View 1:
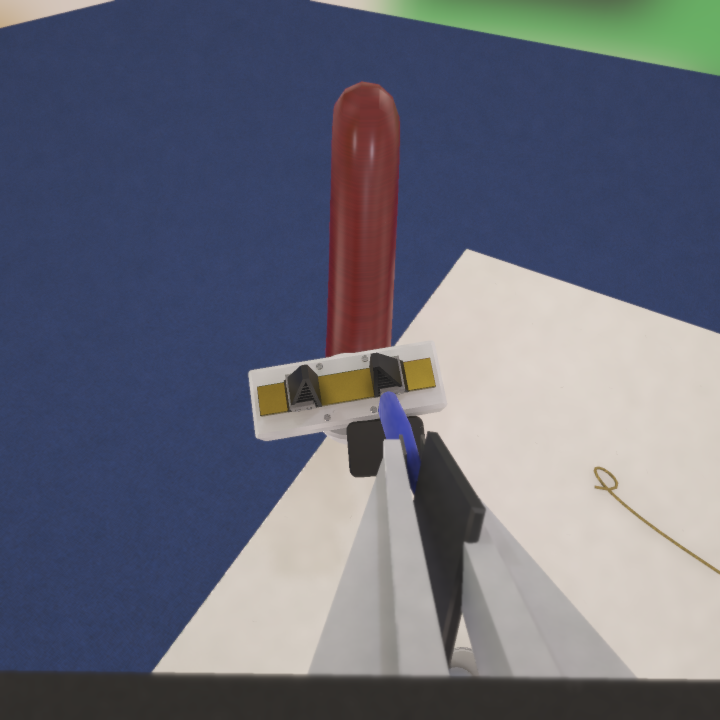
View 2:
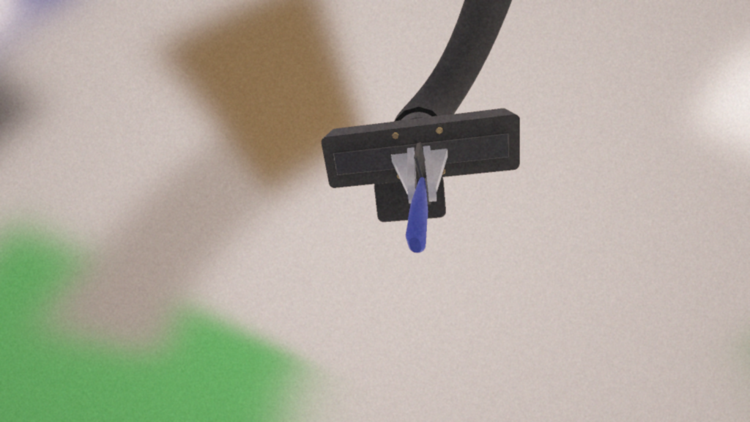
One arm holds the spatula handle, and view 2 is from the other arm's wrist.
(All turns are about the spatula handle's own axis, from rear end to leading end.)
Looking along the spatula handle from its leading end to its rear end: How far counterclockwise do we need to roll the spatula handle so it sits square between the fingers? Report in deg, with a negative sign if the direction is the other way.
-10
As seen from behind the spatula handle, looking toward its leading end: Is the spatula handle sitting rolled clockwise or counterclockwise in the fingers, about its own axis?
clockwise
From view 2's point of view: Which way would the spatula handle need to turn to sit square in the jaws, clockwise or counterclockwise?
clockwise
